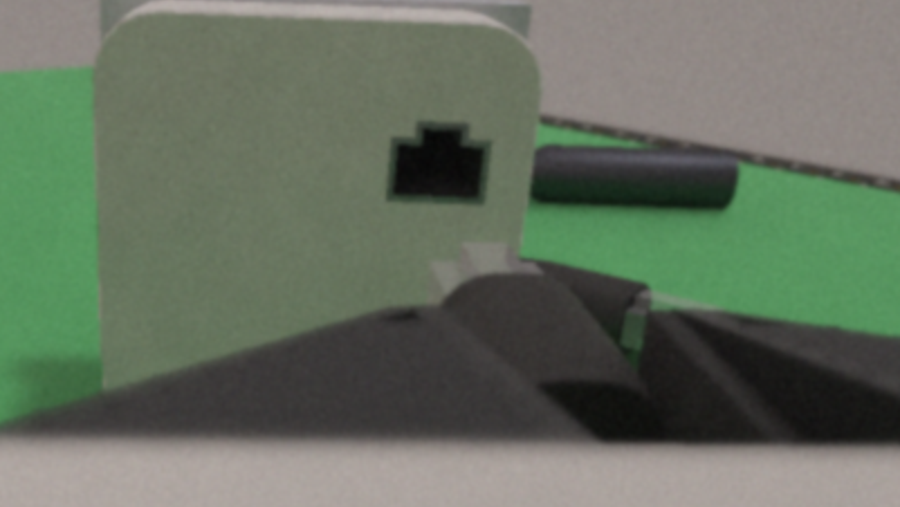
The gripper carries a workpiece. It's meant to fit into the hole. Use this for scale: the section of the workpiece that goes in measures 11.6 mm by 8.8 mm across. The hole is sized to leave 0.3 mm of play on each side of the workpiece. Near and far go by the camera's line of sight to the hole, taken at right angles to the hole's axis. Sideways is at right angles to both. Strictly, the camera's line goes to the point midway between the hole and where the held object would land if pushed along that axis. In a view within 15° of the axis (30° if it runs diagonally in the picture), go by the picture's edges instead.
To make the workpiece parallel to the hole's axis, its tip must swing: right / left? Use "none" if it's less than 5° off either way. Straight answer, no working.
none

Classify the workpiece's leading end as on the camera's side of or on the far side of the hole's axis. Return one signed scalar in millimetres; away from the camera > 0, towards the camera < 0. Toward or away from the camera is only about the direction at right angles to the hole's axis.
4.5

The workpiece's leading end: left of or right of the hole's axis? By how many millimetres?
Left, 3.3 mm

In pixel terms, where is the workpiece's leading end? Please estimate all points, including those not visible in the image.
(478, 290)

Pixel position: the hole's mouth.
(438, 171)

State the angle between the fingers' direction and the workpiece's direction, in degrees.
0°

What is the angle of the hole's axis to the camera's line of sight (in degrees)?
15°

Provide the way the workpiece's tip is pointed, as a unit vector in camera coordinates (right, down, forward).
[0.00, -0.43, 0.90]

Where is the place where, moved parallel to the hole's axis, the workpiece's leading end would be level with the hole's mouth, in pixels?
(434, 211)
